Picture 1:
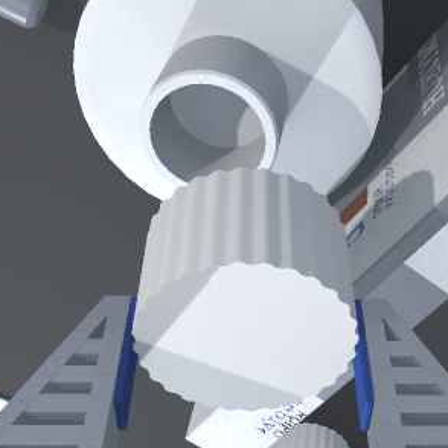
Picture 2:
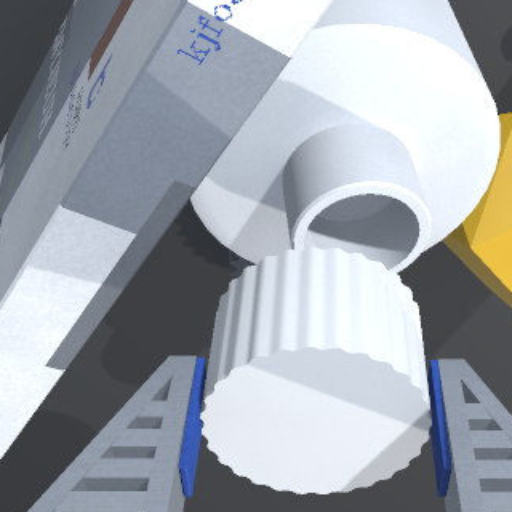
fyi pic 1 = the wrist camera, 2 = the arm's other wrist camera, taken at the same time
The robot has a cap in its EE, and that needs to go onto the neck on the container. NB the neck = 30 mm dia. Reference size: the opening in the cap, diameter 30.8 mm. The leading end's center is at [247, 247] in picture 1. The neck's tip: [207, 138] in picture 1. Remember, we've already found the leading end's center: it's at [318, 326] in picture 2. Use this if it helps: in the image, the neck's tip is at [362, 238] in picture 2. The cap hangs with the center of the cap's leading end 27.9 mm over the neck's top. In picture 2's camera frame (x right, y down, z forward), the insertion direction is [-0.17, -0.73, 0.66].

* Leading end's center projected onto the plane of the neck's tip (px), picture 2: [301, 220]
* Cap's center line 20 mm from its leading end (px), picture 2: [317, 413]
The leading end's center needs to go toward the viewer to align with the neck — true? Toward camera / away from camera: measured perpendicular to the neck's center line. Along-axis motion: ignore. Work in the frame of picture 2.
No
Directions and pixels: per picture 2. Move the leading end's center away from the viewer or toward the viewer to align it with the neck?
Away
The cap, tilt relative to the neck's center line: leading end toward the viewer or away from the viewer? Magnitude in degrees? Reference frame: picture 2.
Away, 8°
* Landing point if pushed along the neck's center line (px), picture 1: [267, 170]
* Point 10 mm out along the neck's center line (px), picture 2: [370, 272]
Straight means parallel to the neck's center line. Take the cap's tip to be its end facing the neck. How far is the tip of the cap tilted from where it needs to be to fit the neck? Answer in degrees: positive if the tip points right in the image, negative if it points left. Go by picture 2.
+7°
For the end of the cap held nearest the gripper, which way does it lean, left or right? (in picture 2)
left
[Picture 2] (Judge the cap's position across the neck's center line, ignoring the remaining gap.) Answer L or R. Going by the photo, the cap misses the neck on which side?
L
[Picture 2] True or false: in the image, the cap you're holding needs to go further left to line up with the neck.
False
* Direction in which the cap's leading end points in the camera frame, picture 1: [-0.03, -0.66, 0.75]
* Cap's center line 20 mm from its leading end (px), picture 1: [246, 330]
